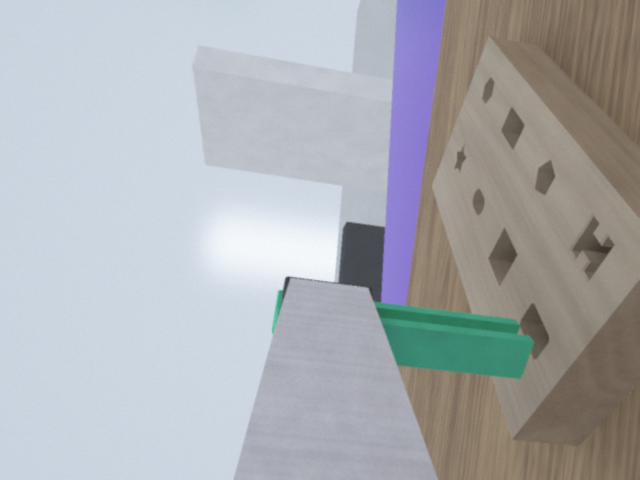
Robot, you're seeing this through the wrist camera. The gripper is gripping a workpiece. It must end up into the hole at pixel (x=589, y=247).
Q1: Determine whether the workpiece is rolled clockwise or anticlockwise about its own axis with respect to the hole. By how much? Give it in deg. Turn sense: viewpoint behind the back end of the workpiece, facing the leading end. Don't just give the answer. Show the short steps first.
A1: Across its leading end, its midline runs from (512, 366) to (525, 330)
Matched to the hole, that would run from (510, 361) to (528, 334)
So it's rolled about 18° anticlockwise
Answer: 18° anticlockwise

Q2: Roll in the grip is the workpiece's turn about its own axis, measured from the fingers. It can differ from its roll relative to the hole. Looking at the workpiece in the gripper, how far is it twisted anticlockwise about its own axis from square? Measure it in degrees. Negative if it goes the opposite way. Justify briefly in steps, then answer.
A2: Across its leading end, its midline runs from (512, 366) to (525, 330)
Square in the fingers, that would run from (510, 361) to (528, 334)
So it's rolled about 18° anticlockwise
Answer: 18

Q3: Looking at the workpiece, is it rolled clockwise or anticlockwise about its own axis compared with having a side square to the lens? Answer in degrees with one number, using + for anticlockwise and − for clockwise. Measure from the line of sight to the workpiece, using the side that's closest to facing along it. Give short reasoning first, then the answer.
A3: Across its leading end, its midline runs from (512, 366) to (525, 330)
Square to the camera, that would run from (517, 370) to (519, 327)
So it's rolled about 30° clockwise
Answer: -30

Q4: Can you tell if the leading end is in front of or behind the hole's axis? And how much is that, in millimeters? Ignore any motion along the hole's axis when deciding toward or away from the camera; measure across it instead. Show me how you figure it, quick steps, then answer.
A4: Leading end at (518, 348), hole at (589, 247)
Gap along the axis ≈ 10.0 mm
Pushed straight in, it lands at (555, 352)
Its miss has a component of 23.2 px away from the viewer
Scale that way ≈ 2.5 px/mm
Offset = 23.2 / 2.5 = 9.3 mm
Answer: 9.3 mm behind

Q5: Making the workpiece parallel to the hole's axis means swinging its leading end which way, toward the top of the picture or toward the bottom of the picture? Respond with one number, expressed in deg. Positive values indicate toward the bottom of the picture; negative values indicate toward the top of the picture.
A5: 0
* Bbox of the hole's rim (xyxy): [570, 218, 611, 276]
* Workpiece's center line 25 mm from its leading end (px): (424, 337)
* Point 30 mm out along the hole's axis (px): (471, 230)
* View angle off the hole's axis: 56°
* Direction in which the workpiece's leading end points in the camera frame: [0.98, 0.13, 0.12]
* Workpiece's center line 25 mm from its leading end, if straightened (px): (423, 337)
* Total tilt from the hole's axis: 0°
